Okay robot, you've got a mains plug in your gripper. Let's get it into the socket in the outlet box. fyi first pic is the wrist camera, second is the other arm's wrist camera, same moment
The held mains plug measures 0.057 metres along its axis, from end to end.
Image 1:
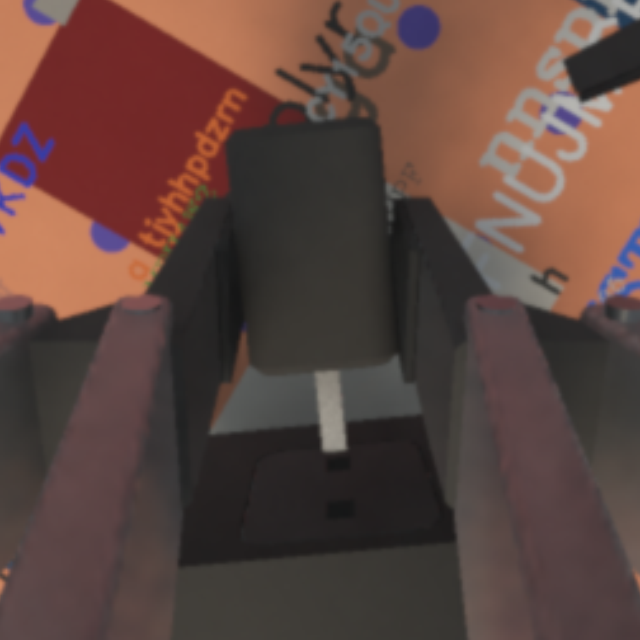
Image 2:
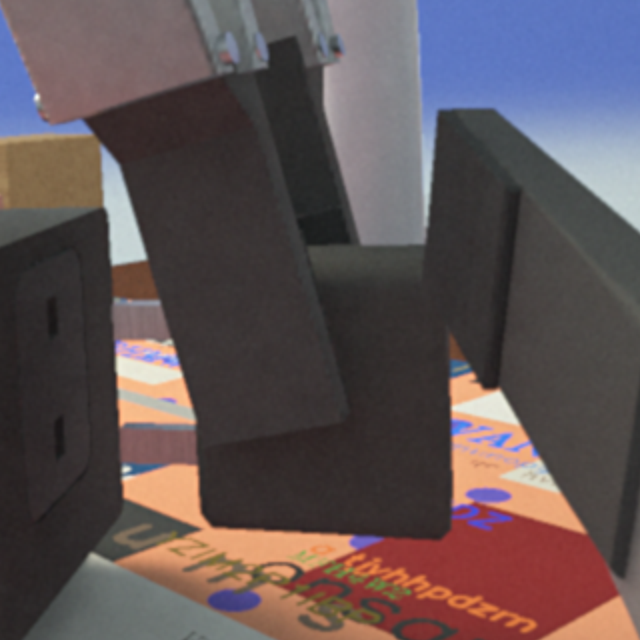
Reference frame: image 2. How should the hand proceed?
It's lined up and straight, so guide it straight in.

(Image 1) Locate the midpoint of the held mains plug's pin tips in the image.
(334, 426)

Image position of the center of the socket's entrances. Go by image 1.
(339, 485)

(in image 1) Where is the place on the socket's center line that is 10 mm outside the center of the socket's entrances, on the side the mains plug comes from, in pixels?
(333, 435)

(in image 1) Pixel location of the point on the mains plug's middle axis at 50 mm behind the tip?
(307, 166)

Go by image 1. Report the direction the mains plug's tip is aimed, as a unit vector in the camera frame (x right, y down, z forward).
[0.10, 0.99, 0.11]

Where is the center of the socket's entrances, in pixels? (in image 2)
(56, 378)

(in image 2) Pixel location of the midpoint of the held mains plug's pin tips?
(117, 381)

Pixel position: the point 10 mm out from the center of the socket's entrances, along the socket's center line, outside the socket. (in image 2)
(109, 379)

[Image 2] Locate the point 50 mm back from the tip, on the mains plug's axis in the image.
(406, 387)

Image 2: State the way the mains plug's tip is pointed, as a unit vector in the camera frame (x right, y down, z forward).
[-0.96, 0.02, 0.28]

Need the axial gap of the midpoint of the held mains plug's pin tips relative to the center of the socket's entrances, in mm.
11.6 mm

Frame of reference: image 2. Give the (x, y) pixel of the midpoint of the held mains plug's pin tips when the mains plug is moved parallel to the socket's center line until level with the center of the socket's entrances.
(55, 380)

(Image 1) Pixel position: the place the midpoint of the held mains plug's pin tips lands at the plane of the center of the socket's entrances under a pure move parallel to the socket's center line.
(340, 484)

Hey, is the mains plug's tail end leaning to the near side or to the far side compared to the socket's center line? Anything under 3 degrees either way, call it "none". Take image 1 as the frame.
none
